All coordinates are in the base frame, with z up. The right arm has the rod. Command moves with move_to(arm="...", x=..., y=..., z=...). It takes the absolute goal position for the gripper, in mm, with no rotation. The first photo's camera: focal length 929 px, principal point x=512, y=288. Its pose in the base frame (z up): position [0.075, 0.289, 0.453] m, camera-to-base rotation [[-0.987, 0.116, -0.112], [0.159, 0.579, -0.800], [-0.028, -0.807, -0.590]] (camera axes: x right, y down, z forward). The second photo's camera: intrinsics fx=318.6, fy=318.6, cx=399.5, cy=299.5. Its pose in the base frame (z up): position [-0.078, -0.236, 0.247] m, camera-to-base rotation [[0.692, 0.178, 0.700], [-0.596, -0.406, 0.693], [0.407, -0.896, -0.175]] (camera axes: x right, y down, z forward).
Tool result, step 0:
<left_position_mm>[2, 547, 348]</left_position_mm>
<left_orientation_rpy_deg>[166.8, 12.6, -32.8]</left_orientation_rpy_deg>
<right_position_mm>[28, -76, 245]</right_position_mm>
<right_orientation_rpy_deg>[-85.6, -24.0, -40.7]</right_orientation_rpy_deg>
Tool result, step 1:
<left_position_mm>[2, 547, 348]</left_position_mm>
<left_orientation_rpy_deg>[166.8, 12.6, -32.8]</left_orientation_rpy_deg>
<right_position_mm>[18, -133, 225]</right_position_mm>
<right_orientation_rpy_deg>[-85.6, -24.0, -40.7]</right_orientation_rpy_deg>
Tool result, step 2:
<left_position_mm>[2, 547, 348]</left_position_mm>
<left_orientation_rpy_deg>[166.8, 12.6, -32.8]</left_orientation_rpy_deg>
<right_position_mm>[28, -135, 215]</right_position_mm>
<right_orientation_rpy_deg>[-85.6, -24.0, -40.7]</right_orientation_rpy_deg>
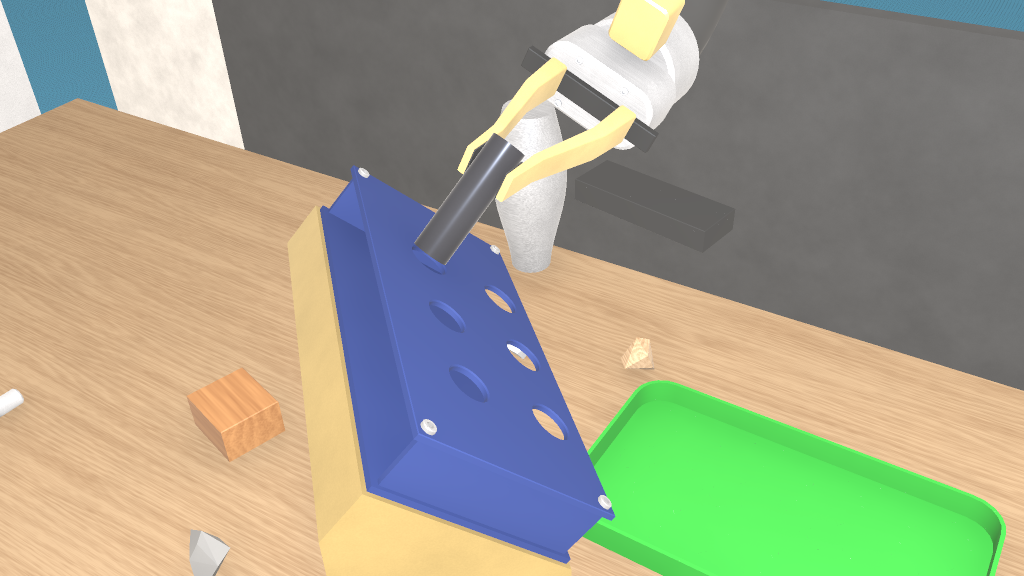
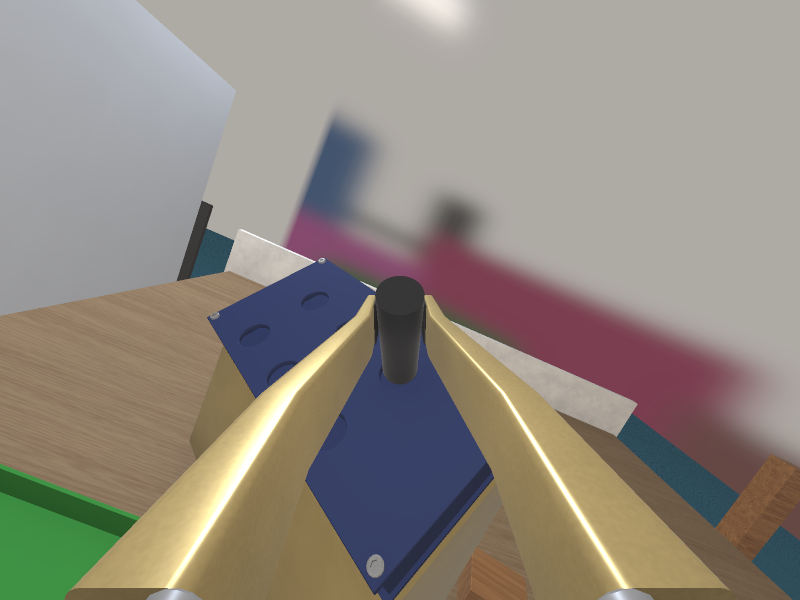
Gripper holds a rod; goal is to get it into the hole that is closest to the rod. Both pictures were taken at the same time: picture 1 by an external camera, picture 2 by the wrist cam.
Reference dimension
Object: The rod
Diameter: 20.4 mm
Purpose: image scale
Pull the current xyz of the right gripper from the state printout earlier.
[28, -135, 215]
